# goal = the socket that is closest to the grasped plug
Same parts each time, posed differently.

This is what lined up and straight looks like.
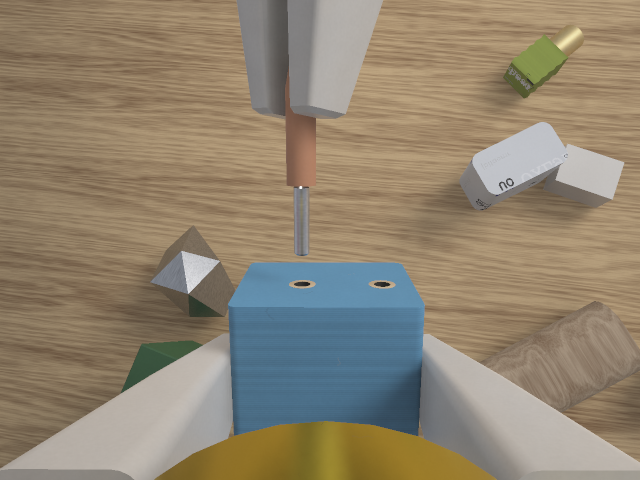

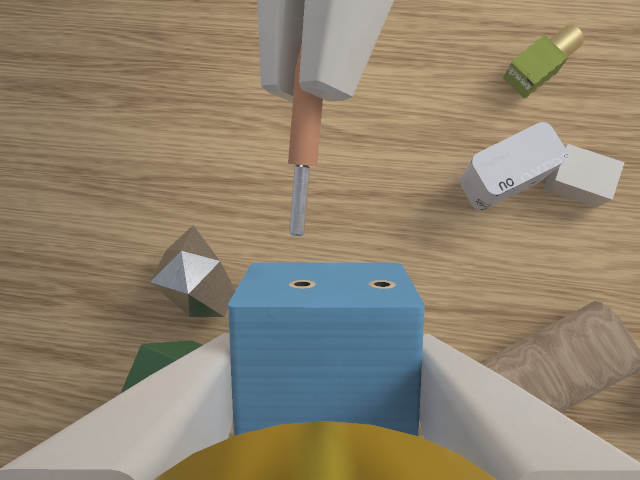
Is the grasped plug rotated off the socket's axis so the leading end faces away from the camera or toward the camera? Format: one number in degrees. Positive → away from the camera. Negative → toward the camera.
-4

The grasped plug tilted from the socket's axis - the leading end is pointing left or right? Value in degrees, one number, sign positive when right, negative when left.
-5

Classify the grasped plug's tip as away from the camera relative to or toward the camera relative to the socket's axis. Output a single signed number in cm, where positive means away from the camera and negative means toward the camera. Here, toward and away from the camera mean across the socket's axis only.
0.06

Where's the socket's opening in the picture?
(302, 284)

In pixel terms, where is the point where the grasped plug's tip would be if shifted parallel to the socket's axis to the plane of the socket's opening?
(297, 283)

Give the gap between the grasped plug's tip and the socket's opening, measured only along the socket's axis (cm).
1.30 cm

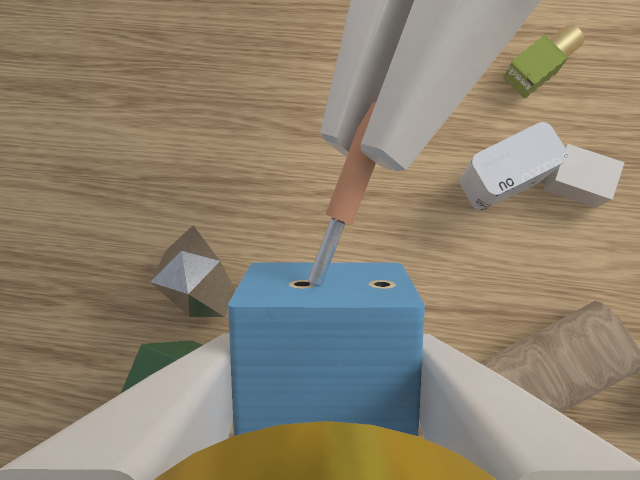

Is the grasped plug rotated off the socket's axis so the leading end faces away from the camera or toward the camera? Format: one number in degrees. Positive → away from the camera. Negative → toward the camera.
-6

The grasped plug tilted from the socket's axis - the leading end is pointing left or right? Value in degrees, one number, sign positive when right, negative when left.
-21

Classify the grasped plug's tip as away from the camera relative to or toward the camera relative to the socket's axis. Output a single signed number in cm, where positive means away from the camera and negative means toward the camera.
-0.23

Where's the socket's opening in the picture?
(302, 284)

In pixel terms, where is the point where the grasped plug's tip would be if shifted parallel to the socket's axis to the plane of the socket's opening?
(313, 286)

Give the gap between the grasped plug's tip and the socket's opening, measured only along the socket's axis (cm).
0.07 cm

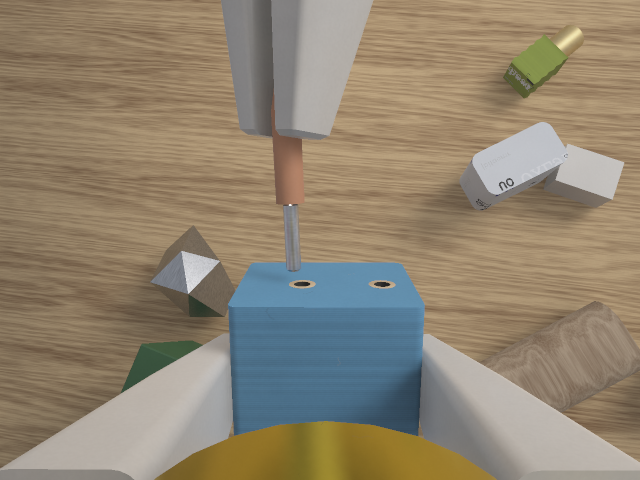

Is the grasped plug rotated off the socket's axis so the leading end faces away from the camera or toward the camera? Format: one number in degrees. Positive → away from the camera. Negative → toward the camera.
-3

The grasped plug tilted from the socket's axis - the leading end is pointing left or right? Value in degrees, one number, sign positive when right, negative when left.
2

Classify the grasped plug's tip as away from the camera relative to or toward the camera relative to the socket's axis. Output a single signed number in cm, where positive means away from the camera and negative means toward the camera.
0.24

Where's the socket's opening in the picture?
(302, 284)

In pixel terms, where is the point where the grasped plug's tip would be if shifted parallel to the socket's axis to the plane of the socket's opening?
(294, 281)

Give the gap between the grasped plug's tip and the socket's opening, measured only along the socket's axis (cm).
0.31 cm

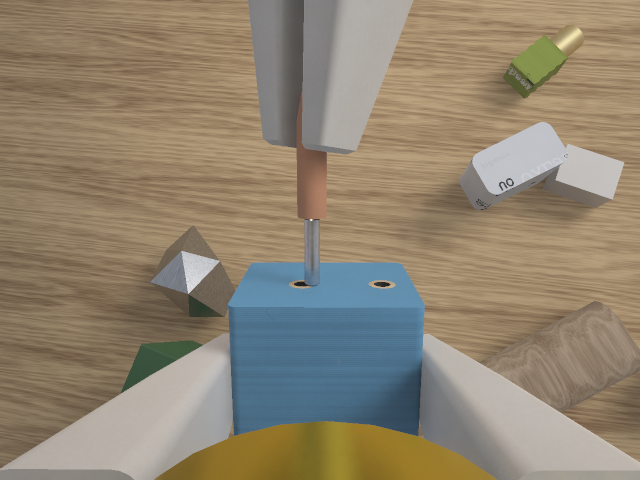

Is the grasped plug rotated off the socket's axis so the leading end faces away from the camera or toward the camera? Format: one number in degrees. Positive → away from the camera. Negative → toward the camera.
0

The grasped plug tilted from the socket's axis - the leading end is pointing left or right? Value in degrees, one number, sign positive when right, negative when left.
0

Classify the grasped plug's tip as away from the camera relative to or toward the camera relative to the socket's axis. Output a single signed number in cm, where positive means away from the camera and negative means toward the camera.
-0.11

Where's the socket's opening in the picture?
(302, 284)

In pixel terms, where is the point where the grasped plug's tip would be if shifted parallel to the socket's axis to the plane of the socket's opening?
(312, 285)

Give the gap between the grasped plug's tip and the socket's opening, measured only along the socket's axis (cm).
0.02 cm

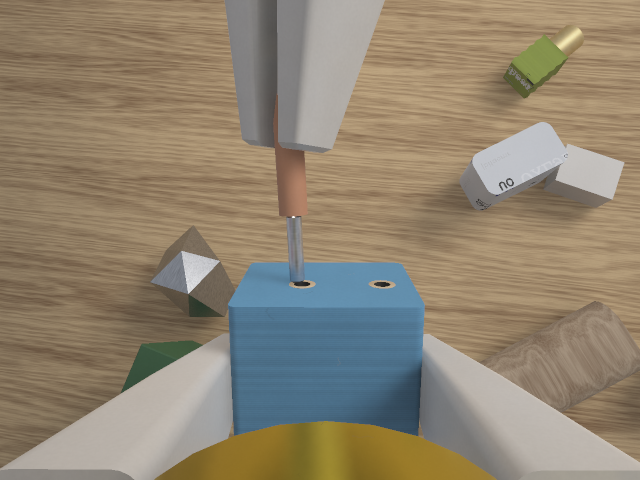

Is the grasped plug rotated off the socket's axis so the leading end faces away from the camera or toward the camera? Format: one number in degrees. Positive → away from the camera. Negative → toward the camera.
-2

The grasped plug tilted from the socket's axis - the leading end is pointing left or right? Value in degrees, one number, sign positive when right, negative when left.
3

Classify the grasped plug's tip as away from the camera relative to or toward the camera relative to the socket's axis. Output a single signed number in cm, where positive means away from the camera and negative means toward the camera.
0.15

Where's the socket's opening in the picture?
(302, 284)

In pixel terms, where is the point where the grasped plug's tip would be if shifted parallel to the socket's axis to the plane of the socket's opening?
(297, 282)

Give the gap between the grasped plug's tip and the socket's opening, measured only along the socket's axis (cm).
0.02 cm

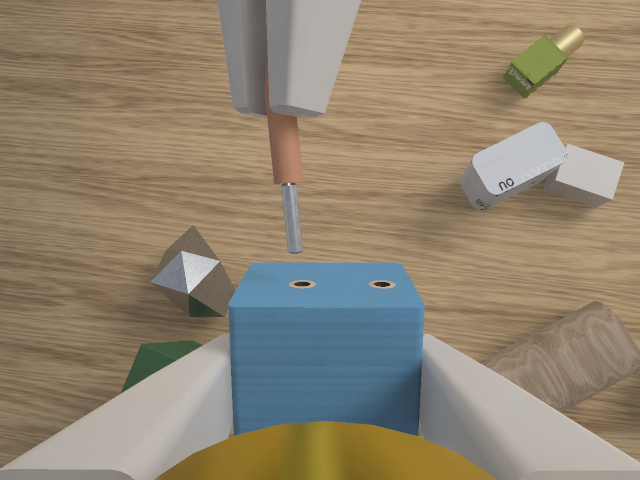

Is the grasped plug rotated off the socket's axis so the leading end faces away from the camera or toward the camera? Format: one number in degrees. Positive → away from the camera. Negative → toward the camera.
-6

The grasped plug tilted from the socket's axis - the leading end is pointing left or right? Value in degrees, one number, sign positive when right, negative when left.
5

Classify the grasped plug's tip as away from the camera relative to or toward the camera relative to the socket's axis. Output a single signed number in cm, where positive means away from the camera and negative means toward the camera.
-0.05

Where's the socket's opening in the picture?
(302, 284)

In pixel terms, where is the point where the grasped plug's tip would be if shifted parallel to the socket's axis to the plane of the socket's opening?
(296, 284)

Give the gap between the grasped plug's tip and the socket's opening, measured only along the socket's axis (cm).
0.86 cm

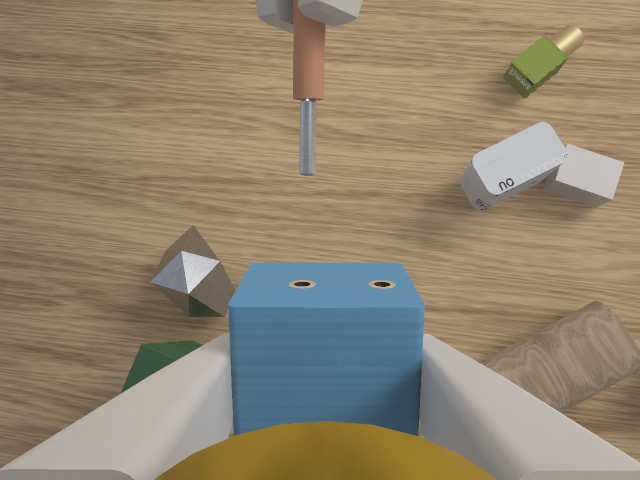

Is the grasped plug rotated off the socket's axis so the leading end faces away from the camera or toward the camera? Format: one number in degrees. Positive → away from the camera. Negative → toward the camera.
-1

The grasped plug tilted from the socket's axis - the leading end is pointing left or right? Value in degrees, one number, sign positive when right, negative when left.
-1

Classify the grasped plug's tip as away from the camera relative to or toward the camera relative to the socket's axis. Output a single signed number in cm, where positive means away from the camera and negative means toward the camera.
-0.21

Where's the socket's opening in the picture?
(302, 284)

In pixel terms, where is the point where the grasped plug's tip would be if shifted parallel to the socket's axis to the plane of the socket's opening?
(308, 286)

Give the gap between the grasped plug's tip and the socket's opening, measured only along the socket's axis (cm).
2.86 cm
